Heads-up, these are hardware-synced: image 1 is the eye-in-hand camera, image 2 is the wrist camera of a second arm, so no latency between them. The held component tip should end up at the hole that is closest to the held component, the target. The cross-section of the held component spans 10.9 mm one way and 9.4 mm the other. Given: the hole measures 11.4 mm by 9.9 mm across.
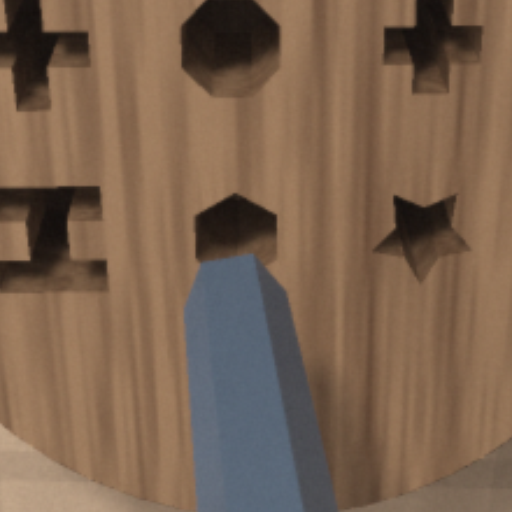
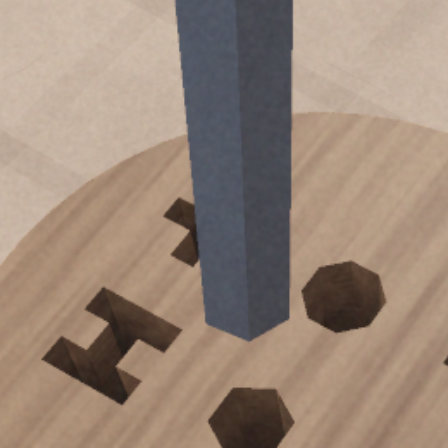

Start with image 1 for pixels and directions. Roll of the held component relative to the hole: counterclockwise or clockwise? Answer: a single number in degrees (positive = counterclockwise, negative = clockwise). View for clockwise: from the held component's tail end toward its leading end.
-22

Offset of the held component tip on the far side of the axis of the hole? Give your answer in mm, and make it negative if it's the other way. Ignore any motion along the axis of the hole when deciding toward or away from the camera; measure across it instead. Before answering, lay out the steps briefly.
Image 1: leading end at (234, 298), hole at (236, 238)
Image 2: leading end at (246, 303), hole at (251, 421)
Let g be the gap along the axis, d the offset away from image 1's camera, and s the offset to the right in image 1
s ≈ -0.1 mm
In image 1 it looks 6.2 mm out along the axis: 0.39 g + 0.92 d = 6.2
In image 2 it looks 13.3 mm out along the axis: 0.46 g - 0.59 d - 0.66 s = 13.3
Solving: g = 24.2 mm, d = -3.5 mm
Answer: -3.5

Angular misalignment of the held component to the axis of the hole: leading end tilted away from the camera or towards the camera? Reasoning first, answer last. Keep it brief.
Leading end at (234, 298)
30 mm back along its center line: (254, 428)
If it were straight, that would be at (233, 447)
The difference has a component of 18.4 px towards the camera
At about 9.91 px/mm, that's 18.4 / 9.91 = 1.9 mm
Its tail end leans asin(1.9 / 30) = 4° that way, so its leading end points away from the camera
Answer: Away

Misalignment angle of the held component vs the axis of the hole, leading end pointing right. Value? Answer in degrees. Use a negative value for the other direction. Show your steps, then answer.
Leading end at (234, 298)
30 mm back along its center line: (254, 428)
If it were straight, that would be at (233, 447)
The difference has a component of 20.8 px right
At about 11.52 px/mm, that's 20.8 / 11.52 = 1.8 mm
Its tail end leans asin(1.8 / 30) = 3° that way, so its leading end points left
Answer: -3
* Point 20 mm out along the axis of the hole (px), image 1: (235, 311)
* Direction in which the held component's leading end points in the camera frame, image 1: [-0.10, -0.52, 0.85]
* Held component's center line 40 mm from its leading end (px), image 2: (235, 59)
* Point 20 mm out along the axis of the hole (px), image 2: (233, 345)
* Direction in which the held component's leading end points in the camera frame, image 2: [-0.10, 0.50, 0.86]
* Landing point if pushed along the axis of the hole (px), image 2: (266, 400)
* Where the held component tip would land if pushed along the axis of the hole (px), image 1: (235, 209)
